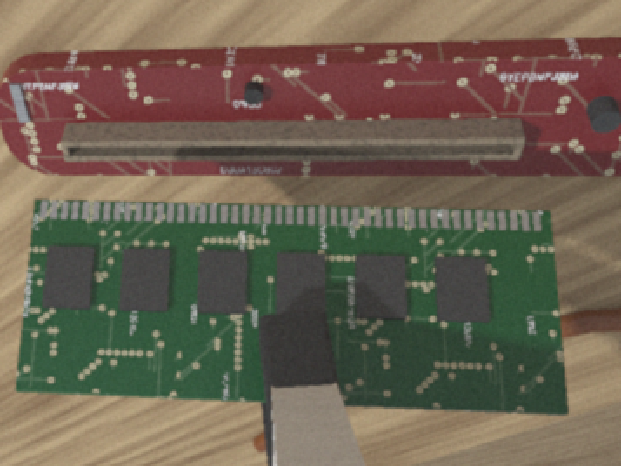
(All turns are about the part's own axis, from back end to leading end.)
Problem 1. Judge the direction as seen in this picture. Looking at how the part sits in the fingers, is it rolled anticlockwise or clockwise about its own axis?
Clockwise
